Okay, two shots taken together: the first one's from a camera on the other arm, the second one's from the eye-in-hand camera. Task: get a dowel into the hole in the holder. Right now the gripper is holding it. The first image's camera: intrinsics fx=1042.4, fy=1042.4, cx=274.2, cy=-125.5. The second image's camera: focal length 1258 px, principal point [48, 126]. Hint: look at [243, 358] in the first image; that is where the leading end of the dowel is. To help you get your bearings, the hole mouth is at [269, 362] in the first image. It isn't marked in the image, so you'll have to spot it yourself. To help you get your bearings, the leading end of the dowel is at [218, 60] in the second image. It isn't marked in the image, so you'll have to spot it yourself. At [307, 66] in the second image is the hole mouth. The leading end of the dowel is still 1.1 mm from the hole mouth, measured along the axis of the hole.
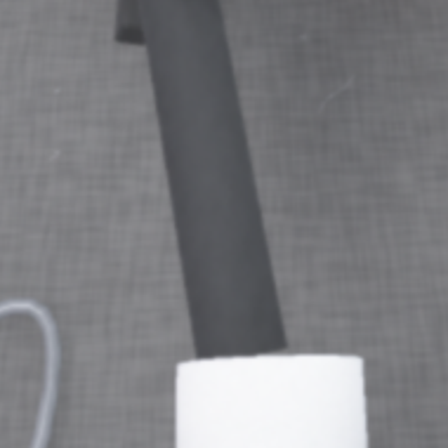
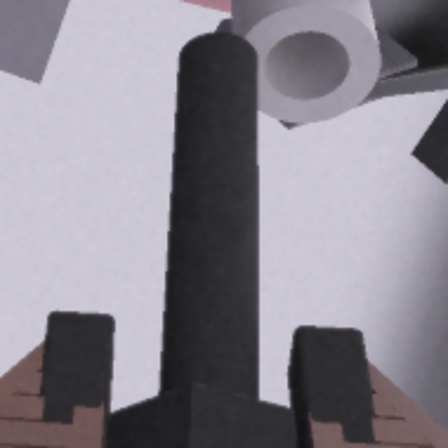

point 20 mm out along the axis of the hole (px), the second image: [318, 156]
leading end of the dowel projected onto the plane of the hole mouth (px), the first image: [243, 368]
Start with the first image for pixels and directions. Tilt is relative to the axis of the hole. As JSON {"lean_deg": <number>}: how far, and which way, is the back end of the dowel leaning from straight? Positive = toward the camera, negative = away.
{"lean_deg": 2}
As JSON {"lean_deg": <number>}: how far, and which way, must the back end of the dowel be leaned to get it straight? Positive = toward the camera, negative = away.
{"lean_deg": -2}
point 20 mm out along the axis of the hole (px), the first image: [264, 176]
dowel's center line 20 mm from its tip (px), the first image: [213, 190]
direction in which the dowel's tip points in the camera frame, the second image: [0.11, -0.74, 0.67]
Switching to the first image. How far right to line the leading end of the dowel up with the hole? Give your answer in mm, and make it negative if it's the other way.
+3.0
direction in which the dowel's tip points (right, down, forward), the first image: [0.21, 0.88, -0.43]
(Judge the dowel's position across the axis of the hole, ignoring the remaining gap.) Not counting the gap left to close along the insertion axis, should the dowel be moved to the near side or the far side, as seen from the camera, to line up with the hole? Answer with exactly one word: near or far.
near
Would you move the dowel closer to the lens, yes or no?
Yes
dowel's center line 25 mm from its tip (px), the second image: [214, 200]
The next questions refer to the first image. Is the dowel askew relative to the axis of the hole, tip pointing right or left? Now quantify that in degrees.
10 degrees right
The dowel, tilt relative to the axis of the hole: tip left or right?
right
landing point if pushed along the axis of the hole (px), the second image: [218, 56]
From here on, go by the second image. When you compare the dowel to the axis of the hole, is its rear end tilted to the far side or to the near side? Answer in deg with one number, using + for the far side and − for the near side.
+10
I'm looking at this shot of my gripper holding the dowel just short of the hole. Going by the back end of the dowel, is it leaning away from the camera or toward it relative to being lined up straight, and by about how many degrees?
Away from the camera, 10°
